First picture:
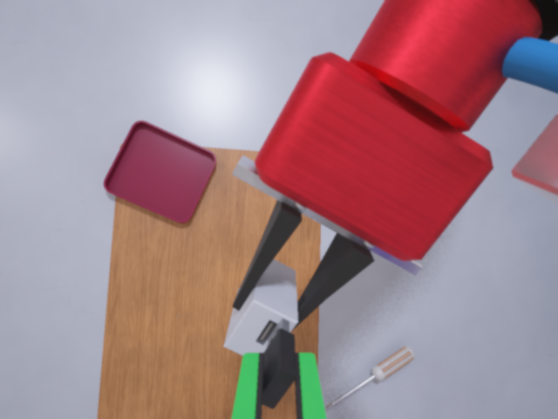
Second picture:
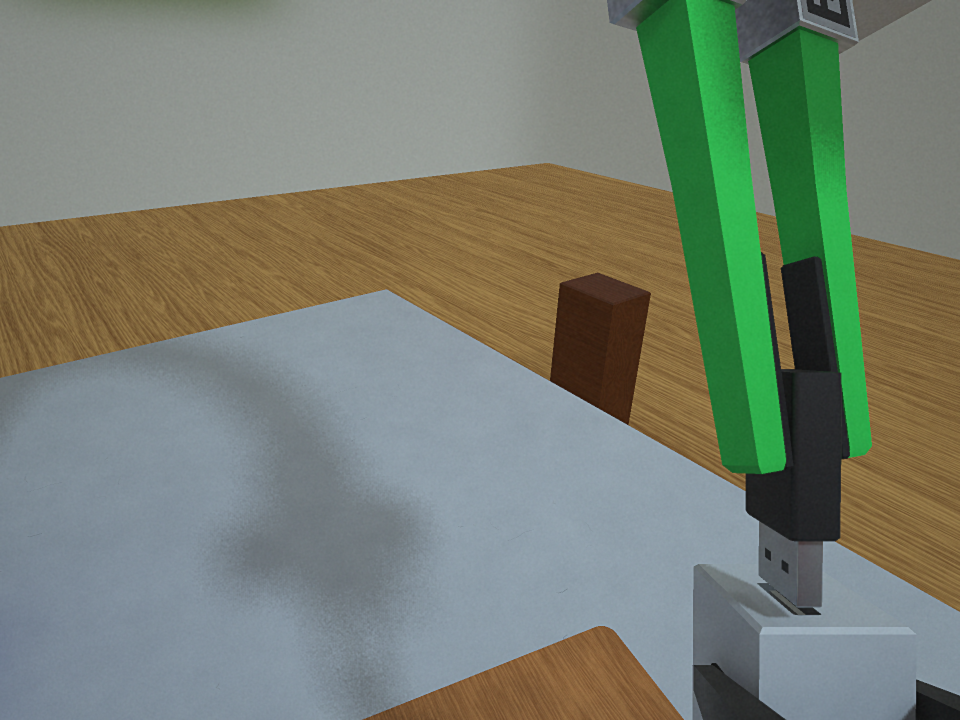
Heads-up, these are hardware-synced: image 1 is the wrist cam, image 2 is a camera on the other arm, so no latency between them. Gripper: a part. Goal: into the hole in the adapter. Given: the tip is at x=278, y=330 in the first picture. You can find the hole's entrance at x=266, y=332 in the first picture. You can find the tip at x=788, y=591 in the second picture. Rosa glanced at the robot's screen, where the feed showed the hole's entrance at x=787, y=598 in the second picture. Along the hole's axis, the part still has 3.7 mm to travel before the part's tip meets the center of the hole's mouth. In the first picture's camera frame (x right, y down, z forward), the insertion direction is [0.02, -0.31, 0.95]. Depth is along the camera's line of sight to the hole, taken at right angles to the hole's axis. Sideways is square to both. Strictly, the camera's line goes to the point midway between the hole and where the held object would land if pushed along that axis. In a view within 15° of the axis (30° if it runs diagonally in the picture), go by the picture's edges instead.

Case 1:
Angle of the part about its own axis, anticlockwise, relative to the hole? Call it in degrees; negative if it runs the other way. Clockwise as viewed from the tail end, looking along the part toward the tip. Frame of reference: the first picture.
0
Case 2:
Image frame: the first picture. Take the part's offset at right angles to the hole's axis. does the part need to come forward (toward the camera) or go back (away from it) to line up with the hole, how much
back, 5 mm
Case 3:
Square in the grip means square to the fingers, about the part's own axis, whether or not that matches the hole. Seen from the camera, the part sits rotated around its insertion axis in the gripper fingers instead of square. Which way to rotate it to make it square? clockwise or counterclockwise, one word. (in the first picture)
counterclockwise
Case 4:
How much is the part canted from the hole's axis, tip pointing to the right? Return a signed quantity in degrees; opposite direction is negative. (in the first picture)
0
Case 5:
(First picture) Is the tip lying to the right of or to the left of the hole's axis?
Right
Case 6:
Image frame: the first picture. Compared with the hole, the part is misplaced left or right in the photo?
Right
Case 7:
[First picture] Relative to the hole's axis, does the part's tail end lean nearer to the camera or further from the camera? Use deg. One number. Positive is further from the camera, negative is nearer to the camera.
0
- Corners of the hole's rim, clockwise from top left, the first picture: x=269, y=319, x=278, y=323, x=263, y=345, x=255, y=341
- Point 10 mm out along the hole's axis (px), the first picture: x=265, y=346
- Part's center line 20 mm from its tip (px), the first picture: x=277, y=360
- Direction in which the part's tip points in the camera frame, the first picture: [0.02, -0.31, 0.95]
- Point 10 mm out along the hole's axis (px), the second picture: x=787, y=540
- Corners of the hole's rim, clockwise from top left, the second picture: x=756, y=582, x=781, y=582, x=822, y=615, x=794, y=615
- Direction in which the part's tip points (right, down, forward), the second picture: [0.00, 1.00, 0.02]
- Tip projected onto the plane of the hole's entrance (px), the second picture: x=788, y=613
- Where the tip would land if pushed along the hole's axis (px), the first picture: x=278, y=325
